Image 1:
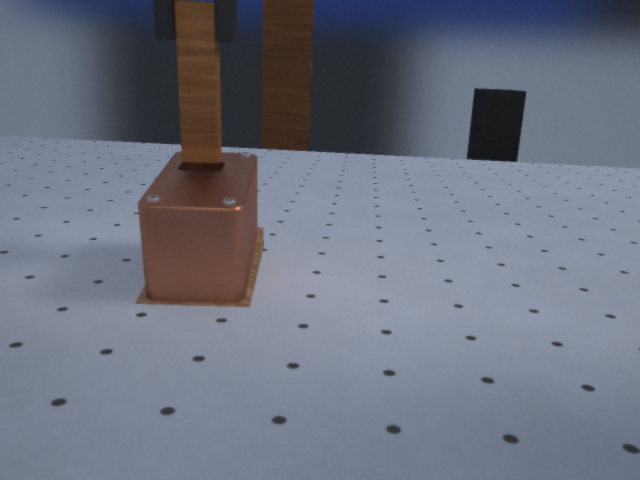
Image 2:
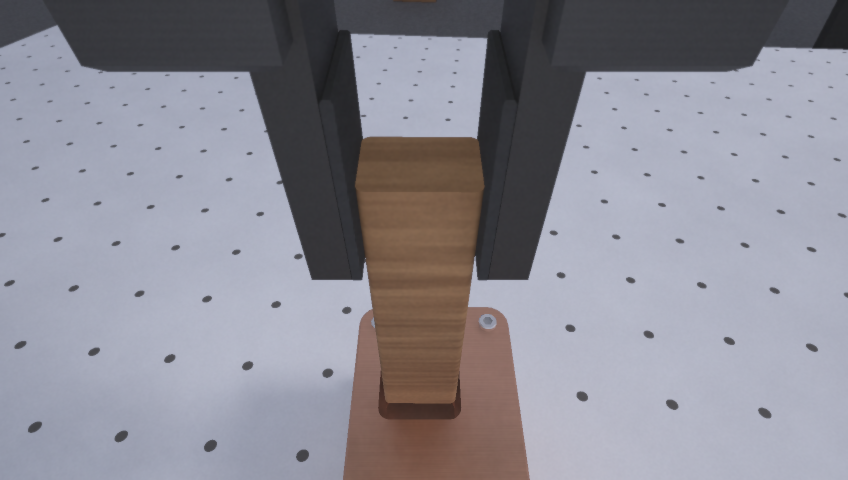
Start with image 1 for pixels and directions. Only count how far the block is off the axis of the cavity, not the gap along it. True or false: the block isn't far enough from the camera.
False

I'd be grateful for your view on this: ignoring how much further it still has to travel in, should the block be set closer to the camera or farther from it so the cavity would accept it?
closer
